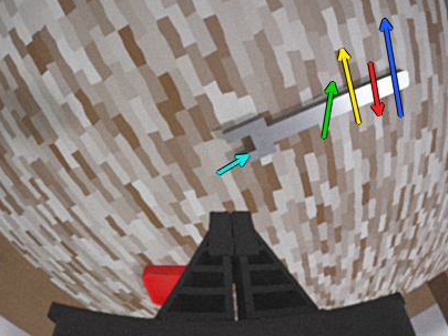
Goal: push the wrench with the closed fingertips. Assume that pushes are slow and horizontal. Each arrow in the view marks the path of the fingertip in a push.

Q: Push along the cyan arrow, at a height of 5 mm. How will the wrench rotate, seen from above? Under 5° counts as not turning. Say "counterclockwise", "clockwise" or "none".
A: none
